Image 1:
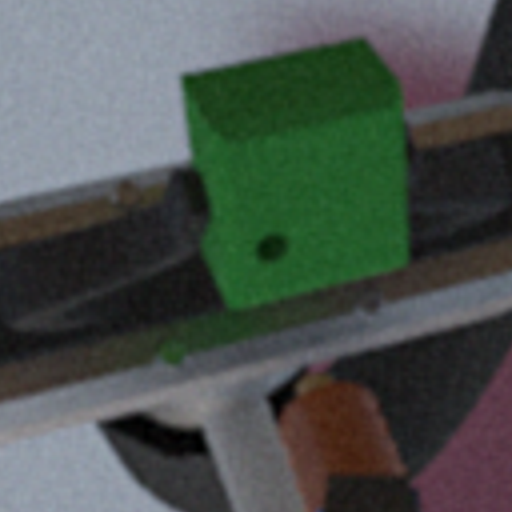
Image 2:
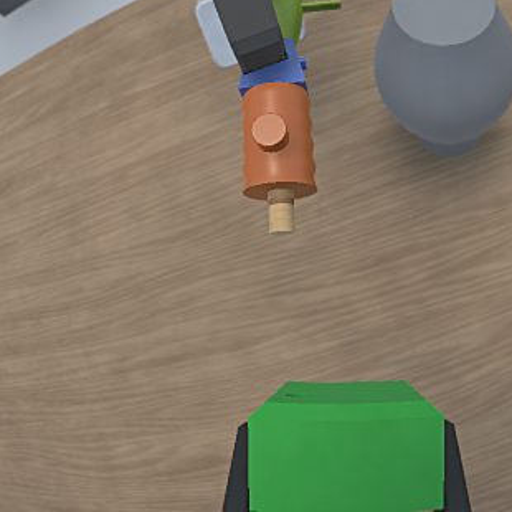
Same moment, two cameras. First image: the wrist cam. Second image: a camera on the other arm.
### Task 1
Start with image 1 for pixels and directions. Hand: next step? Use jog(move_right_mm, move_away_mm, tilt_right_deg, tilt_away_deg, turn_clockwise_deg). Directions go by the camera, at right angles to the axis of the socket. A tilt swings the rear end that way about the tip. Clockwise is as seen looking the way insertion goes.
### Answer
jog(3.3, -1.4, 5, -1, 0)

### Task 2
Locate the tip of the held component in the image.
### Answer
(314,384)

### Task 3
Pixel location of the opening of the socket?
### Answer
(272,248)

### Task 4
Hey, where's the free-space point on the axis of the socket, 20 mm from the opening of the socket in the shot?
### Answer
(322,339)

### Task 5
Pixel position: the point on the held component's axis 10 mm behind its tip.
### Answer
(336,443)

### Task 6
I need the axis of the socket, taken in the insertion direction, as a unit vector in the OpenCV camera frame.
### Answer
[-0.35, -0.57, 0.74]

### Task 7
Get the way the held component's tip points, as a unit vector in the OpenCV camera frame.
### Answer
[-0.28, -0.62, 0.74]

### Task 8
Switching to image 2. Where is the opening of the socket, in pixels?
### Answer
(301,395)

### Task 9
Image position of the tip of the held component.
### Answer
(282,233)

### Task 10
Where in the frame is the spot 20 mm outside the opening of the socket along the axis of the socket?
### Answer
(301,267)

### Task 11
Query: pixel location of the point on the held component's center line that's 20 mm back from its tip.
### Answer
(276,113)

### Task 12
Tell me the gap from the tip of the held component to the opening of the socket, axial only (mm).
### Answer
24.9

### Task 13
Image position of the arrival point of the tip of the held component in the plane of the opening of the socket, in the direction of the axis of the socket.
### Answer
(280,396)

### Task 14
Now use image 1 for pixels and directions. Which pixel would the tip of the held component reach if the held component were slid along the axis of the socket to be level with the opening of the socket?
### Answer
(253,268)
